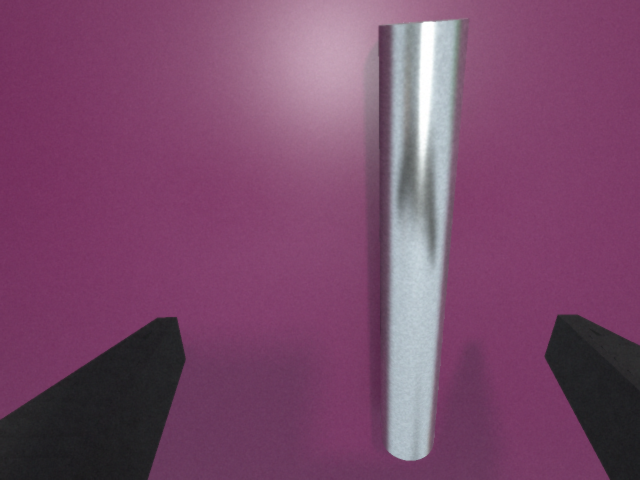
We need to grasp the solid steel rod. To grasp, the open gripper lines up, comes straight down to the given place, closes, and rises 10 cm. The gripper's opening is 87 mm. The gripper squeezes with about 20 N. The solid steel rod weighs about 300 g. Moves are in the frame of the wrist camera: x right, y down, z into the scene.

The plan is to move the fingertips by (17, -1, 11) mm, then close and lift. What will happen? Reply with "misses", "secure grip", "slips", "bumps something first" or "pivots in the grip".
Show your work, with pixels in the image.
Open fingertips: (260, 325) and (592, 323)
Their height above the table: 25 mm
Way in: clear.
Between the pads: nothing. They close 6 mm short of it.
Answer: misses

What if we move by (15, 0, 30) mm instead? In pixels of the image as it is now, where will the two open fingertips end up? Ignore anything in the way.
(263, 315) and (546, 313)

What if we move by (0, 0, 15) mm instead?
(199, 324) and (520, 322)

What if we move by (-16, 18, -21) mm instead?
(57, 460) and (525, 458)
